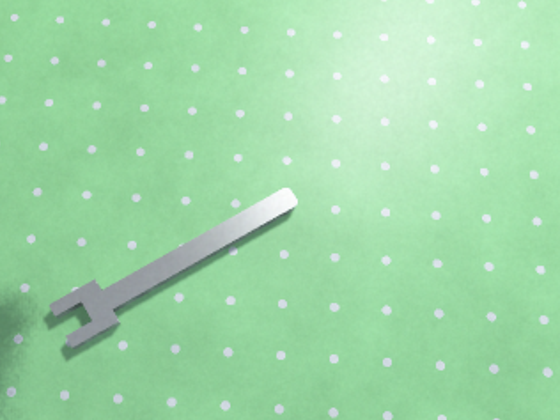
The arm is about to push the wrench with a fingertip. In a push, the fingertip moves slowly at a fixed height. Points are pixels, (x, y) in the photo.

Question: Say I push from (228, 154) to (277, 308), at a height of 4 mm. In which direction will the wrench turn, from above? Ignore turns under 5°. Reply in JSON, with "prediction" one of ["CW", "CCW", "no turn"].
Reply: {"prediction": "CW"}

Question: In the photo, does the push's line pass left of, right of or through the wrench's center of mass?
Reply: Right of it

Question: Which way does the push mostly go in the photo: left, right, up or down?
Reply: down
